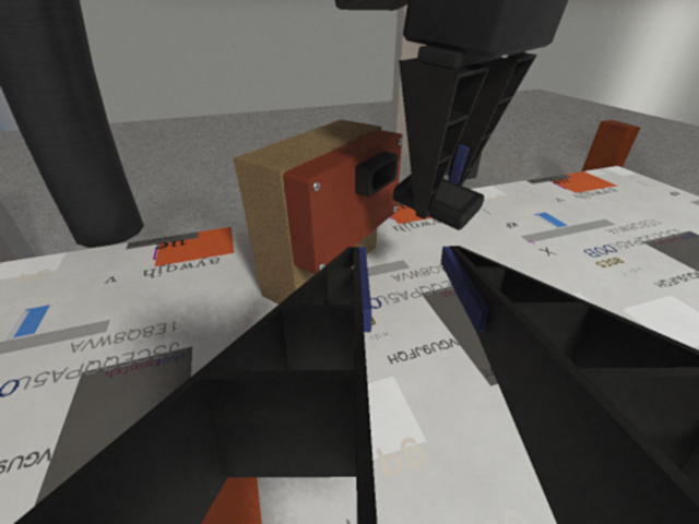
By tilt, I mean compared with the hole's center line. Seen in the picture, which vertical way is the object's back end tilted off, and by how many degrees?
Down, 8°

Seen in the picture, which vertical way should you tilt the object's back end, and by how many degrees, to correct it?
Up, 8°

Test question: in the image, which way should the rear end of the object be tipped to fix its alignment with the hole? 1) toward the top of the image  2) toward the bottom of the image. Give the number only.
1

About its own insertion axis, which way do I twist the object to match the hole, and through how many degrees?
Clockwise, through 10 degrees.

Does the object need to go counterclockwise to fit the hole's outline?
No

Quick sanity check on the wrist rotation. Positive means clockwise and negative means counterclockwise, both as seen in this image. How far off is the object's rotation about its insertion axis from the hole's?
-10°

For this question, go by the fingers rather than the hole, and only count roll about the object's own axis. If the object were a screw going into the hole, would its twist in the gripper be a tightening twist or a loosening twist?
It would be a loosening twist of 10 degrees.

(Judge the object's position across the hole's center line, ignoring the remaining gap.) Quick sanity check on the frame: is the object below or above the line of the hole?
Below
